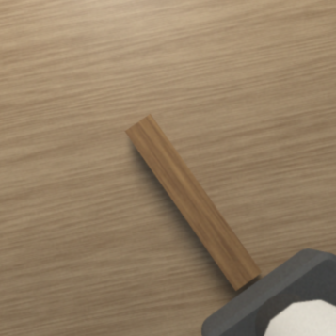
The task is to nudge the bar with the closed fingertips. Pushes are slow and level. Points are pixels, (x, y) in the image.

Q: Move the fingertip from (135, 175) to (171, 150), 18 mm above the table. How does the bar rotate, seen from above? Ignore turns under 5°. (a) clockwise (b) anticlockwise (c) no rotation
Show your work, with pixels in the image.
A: In the image, it goes mostly right.
The center of mass is at (192, 201).
The push's line passes above the center of mass.
Pushing right, above the center of mass, turns it clockwise.
Answer: a
